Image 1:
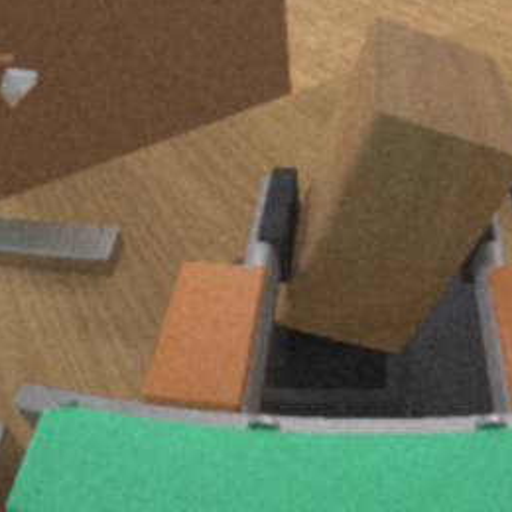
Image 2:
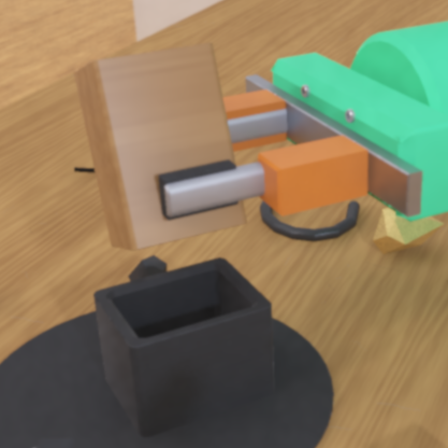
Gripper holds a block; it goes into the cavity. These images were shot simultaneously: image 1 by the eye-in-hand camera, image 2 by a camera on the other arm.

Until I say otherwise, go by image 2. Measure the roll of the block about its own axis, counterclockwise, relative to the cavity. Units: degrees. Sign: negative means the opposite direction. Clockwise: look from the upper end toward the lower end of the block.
-1
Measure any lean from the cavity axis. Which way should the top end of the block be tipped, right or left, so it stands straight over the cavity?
It should be tipped right.
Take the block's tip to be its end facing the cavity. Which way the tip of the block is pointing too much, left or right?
It points too much to the right.
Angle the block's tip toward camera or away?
away
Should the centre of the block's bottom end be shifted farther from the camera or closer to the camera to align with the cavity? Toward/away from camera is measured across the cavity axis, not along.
Closer
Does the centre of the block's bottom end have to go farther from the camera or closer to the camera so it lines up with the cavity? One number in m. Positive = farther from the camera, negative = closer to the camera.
-0.0051
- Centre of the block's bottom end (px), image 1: [342, 276]
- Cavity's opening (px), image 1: [330, 324]
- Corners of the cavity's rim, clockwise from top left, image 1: [279, 271], [385, 271], [390, 385], [265, 384]
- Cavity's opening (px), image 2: [181, 298]
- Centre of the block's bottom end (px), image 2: [178, 234]
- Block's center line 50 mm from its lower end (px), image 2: [149, 96]
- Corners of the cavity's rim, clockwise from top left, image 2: [109, 293], [216, 264], [255, 302], [140, 336]
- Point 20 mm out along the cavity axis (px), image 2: [176, 250]
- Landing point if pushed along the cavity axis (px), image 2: [183, 291]
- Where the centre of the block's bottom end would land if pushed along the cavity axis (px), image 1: [345, 331]
